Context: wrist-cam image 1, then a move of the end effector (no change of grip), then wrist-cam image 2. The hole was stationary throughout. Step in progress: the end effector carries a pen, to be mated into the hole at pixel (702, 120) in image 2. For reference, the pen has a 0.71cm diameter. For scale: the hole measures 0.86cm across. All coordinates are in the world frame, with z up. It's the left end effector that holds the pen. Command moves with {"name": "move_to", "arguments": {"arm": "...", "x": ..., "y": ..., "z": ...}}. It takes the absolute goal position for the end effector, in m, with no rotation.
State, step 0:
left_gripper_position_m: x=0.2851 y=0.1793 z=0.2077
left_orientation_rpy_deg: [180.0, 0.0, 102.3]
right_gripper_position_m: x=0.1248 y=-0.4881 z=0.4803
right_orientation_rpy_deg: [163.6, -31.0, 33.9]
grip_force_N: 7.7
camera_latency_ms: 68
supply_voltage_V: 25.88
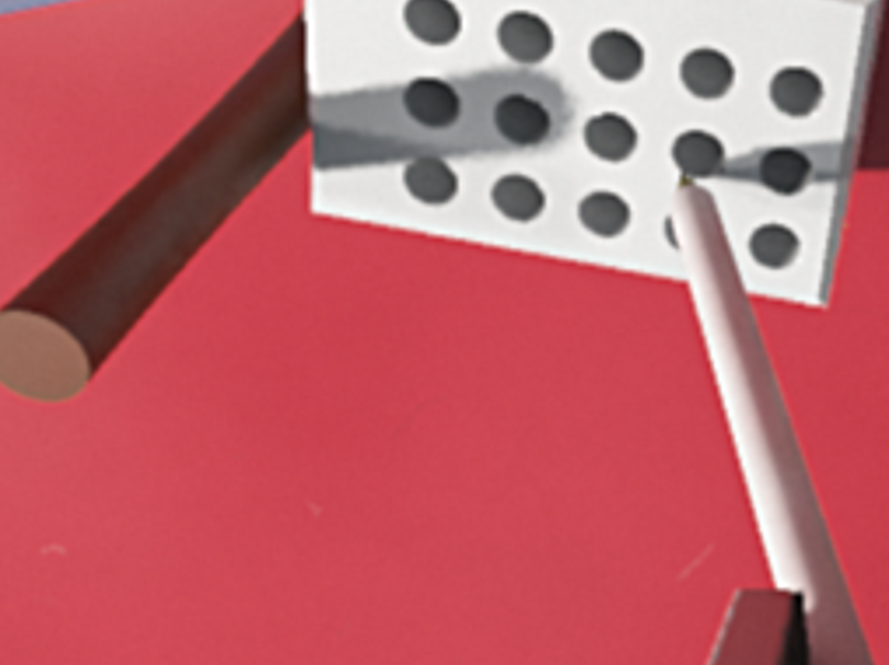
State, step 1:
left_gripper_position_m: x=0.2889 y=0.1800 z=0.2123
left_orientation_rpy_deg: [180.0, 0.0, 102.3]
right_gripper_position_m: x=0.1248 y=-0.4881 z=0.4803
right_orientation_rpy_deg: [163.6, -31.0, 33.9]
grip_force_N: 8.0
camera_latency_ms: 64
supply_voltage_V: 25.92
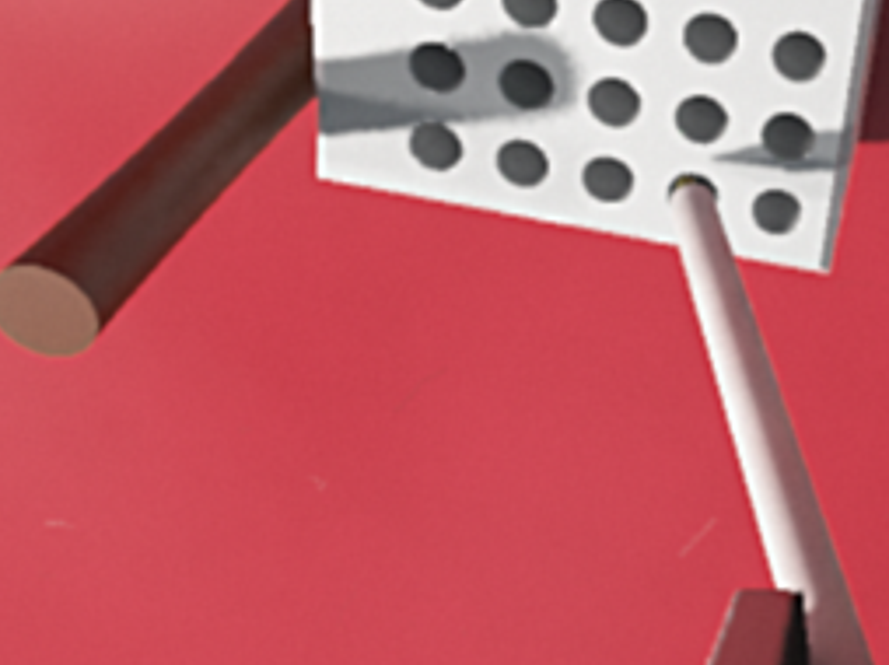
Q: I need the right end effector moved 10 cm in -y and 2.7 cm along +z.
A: {"name": "move_to", "arguments": {"arm": "right", "x": 0.1248, "y": -0.5881, "z": 0.5073}}

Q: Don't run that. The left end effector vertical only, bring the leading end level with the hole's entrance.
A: {"name": "move_to", "arguments": {"arm": "left", "x": 0.2889, "y": 0.1800, "z": 0.2074}}

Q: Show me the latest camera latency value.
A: 64 ms
